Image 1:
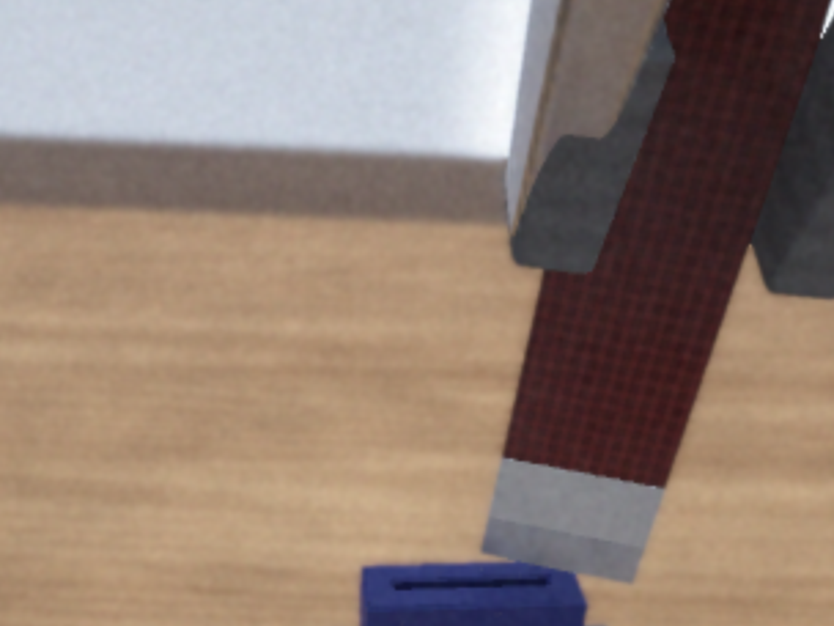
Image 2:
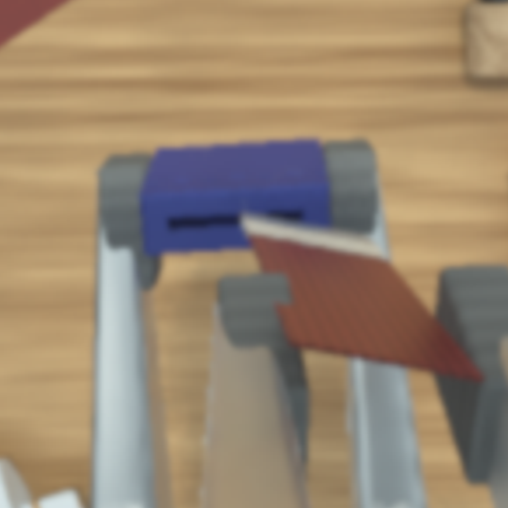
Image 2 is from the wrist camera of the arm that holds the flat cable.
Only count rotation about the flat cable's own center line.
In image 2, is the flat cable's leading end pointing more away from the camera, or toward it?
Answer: away

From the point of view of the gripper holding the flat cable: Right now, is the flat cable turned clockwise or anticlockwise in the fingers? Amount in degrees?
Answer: clockwise, 14 deg
